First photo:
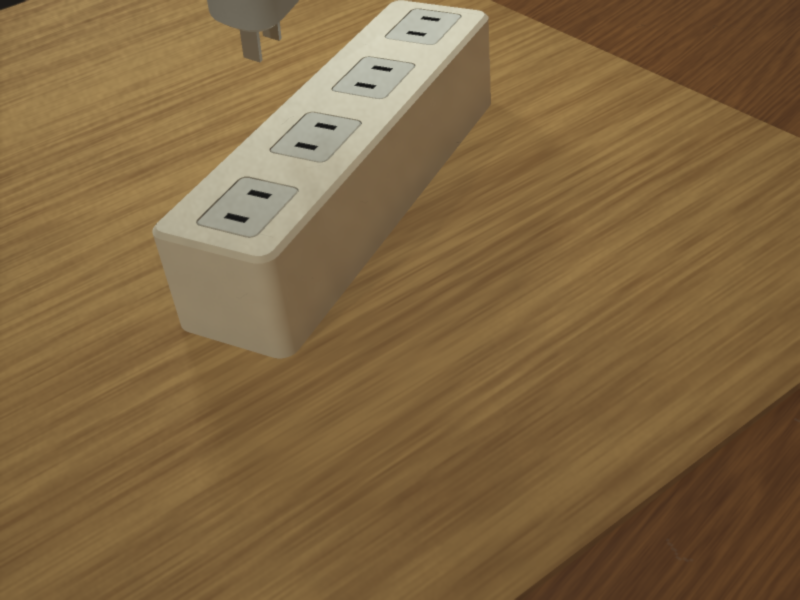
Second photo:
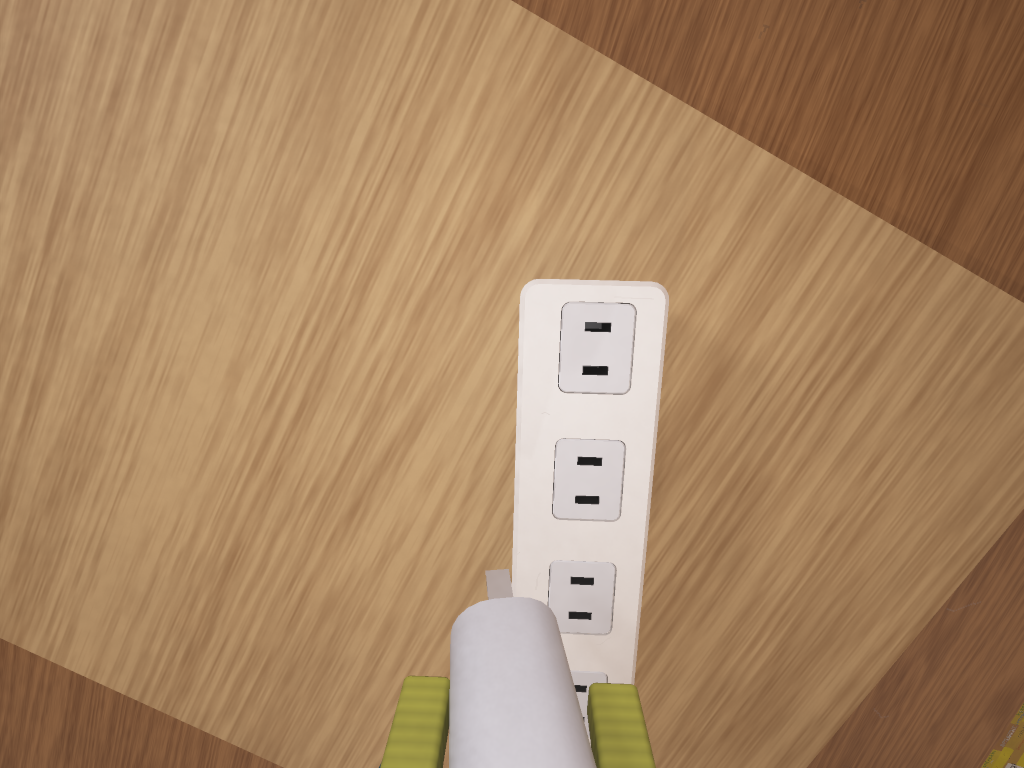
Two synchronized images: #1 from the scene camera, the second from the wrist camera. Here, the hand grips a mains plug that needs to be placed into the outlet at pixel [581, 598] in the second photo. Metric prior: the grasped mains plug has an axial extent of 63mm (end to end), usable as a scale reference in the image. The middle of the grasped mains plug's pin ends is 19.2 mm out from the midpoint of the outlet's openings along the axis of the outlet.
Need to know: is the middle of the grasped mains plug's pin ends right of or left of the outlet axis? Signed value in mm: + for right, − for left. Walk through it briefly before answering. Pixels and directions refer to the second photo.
Tip at x=496, y=589, outlet at x=581, y=598
Gap along the axis ≈ 19.2 mm
Pushed straight in, it lands at x=500, y=551
Its miss has a component of 77.5 px left
Scale that way ≈ 3.09 px/mm
Offset = 77.5 / 3.09 = 25.1 mm
Final answer: -25.1
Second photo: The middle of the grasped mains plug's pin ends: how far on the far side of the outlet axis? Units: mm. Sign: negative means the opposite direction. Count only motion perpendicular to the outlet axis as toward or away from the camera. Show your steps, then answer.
The second photo: tip at x=496, y=589, outlet at x=581, y=598
The first photo: tip at x=262, y=48, outlet at x=316, y=136
Let g be the gap along the axis, d the offset away from the second photo's camera, and s the offset to the right in the second photo
s ≈ -25.1 mm
In the second photo it looks -5.2 mm out along the axis: 0.61 g + 0.79 d + 0.1 s = -5.2
In the first photo it looks 30.9 mm out along the axis: 0.86 g - 0.44 d - 0.25 s = 30.9
Solving: g = 19.3 mm, d = -18.3 mm
Final answer: -18.3
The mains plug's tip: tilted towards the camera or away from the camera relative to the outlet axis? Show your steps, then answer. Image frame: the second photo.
If it were straight, the mains plug would be seen about 36° from end-on
It's seen about 43° from end-on
Its back end leans 43 - 36 = 7° away from the camera, so its tip points towards the camera
Final answer: Towards
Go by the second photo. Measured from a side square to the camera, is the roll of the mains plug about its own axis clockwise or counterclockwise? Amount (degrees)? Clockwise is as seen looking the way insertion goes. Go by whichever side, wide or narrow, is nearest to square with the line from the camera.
Clockwise, 6 deg
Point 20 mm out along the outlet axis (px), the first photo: x=307, y=80
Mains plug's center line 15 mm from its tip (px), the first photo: x=258, y=10
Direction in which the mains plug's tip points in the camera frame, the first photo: [0.00, 0.63, 0.78]
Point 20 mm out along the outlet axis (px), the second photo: x=589, y=645
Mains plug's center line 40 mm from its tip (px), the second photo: x=516, y=746
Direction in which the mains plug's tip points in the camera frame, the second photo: [-0.12, -0.31, 0.94]
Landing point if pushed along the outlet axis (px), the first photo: x=272, y=99
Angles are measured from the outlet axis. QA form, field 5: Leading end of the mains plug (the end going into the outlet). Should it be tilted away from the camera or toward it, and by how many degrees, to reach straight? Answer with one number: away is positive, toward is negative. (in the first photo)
-11°
